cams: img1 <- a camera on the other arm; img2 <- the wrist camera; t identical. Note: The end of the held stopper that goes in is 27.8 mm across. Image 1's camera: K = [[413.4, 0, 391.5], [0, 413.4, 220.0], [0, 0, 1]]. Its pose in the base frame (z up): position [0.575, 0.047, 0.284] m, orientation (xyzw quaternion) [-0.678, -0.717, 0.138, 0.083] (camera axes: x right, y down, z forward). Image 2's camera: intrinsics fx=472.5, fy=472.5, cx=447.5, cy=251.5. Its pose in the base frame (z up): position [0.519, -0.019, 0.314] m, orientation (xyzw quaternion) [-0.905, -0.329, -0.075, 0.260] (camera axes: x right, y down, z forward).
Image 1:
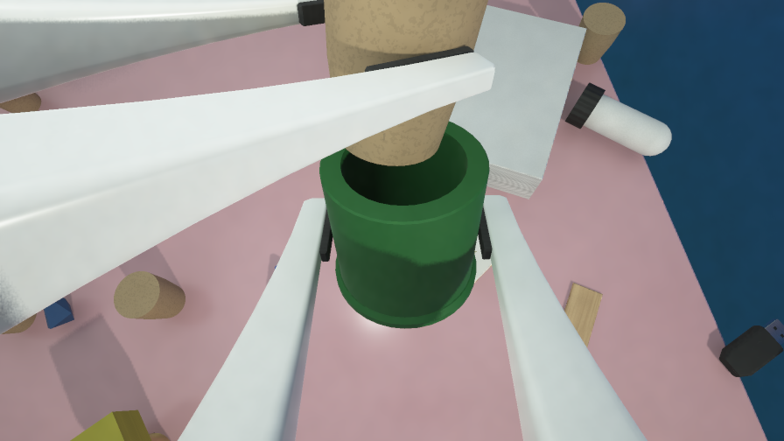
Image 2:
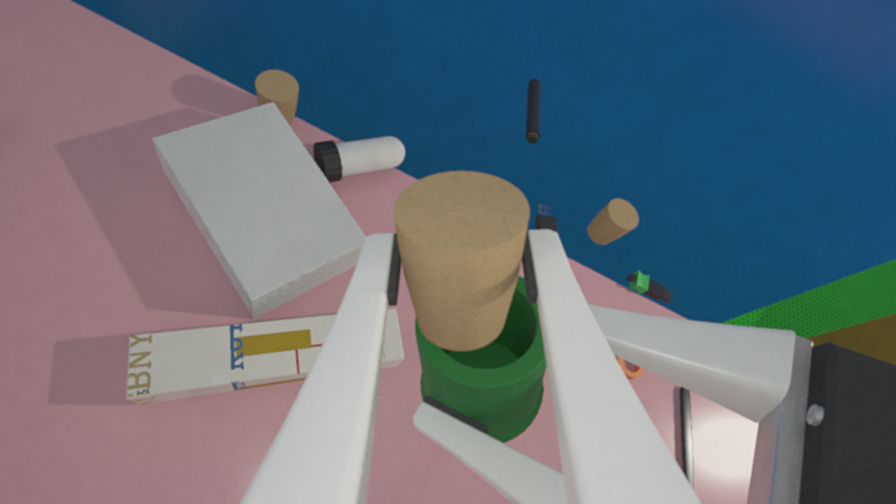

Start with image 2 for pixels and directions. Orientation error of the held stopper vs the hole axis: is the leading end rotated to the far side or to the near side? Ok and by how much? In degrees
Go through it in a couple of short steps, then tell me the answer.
If it were straight, the held stopper would be seen about 32° from end-on
It's seen about 41° from end-on
Its tail end leans 41 - 32 = 9° to the far side, so its leading end points to the near side
So: near side, 9 deg
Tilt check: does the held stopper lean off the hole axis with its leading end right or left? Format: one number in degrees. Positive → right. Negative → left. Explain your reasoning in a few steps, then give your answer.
Leading end at [461, 315]
30 mm back along its center line: [461, 227]
If it were straight, that would be at [459, 240]
The difference has a component of 1.5 px right
At about 4.52 px/mm, that's 1.5 / 4.52 = 0.3 mm
Its tail end leans asin(0.3 / 30) = 1° that way, so its leading end points left
So: -1
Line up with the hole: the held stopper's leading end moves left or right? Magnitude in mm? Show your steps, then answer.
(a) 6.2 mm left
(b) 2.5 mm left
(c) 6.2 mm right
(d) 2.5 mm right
Leading end at [461, 315], hole at [484, 320]
Gap along the axis ≈ 3.1 mm
Pushed straight in, it lands at [461, 321]
Its miss has a component of 23.0 px left
Scale that way ≈ 3.69 px/mm
Offset = 23.0 / 3.69 = 6.2 mm
So: c
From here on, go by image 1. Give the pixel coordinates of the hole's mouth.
[403, 160]
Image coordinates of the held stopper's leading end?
[389, 134]
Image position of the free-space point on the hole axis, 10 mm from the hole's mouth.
[403, 122]
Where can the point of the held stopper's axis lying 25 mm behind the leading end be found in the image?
[402, 19]
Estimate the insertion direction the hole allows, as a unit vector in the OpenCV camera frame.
[0.03, 0.67, 0.74]
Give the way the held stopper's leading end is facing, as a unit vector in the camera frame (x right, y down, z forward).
[-0.10, 0.71, 0.70]
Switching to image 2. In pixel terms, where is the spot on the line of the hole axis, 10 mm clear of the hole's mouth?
[485, 299]
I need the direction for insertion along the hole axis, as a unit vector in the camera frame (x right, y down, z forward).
[0.04, 0.64, 0.76]
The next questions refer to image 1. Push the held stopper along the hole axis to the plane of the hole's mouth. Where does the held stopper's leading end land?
[389, 145]
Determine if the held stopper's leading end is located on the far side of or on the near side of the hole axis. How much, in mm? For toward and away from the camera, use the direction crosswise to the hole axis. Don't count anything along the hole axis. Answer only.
far side, 5.5 mm
